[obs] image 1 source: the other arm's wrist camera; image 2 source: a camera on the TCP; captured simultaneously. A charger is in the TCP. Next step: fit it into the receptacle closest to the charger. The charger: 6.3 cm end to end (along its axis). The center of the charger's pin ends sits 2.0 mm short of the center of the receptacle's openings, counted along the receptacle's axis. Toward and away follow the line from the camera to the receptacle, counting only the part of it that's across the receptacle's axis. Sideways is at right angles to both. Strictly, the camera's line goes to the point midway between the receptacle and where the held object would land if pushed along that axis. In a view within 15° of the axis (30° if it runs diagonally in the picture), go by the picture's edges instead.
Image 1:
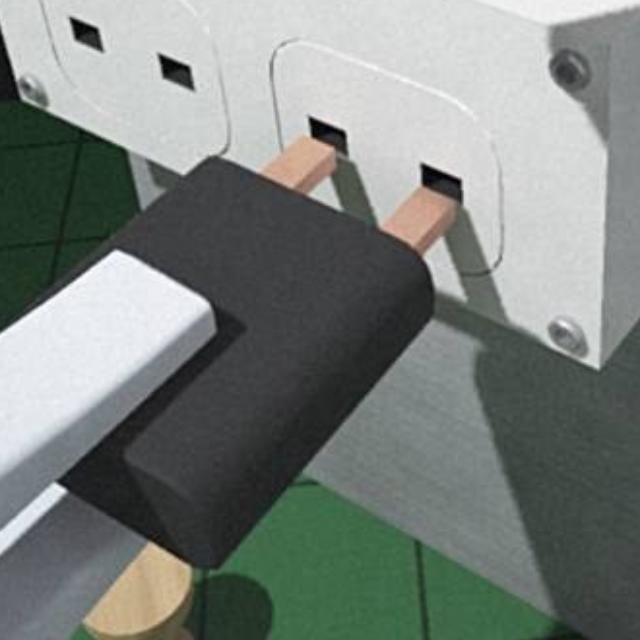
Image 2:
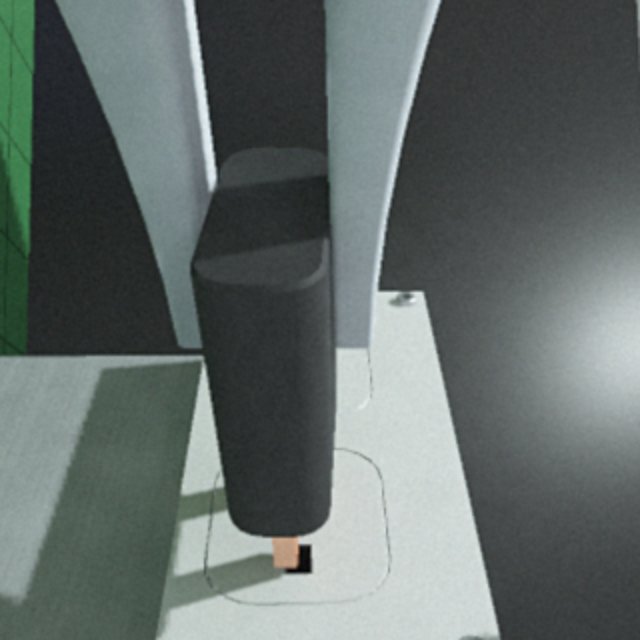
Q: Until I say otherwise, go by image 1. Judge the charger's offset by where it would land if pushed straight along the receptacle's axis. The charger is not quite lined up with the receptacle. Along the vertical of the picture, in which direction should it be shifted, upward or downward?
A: Upward
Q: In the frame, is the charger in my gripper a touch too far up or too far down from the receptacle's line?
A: down
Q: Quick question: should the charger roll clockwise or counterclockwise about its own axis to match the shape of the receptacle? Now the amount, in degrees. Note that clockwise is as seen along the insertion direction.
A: Counterclockwise, 4°
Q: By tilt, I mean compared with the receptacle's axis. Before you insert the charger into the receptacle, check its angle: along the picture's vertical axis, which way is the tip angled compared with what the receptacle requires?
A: Up
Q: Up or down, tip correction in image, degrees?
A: Down 3°
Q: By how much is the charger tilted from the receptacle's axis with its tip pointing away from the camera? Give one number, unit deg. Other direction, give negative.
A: +1
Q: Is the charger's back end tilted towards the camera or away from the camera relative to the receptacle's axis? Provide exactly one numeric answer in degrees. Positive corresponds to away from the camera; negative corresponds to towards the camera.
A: -1
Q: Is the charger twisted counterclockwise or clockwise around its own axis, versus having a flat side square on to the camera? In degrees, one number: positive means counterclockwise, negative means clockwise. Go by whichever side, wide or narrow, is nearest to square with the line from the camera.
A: +33
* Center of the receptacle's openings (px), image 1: (383,159)
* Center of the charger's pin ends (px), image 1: (379,174)
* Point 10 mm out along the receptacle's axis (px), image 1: (342,195)
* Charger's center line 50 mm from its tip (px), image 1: (154,396)
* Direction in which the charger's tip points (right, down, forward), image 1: [0.51, -0.53, 0.68]
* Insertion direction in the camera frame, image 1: [0.55, -0.50, 0.67]
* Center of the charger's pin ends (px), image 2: (291,512)
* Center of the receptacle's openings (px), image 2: (298,518)
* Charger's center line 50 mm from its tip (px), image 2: (275,288)
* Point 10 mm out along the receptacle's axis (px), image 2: (296,481)
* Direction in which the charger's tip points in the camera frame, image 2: [-0.02, 0.69, 0.72]
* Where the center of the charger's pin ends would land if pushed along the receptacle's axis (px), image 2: (291,520)
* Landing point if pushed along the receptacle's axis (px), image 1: (386,167)
